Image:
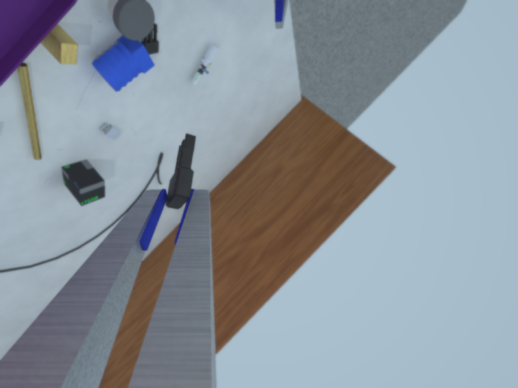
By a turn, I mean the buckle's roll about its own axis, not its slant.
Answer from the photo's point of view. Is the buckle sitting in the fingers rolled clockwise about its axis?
Yes

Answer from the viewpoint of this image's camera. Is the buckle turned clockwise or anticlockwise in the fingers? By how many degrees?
27 deg clockwise

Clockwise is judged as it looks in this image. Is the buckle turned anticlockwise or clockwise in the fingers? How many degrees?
27 deg clockwise

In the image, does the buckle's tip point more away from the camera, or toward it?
Away

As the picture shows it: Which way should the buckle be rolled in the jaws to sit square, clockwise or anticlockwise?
Anticlockwise
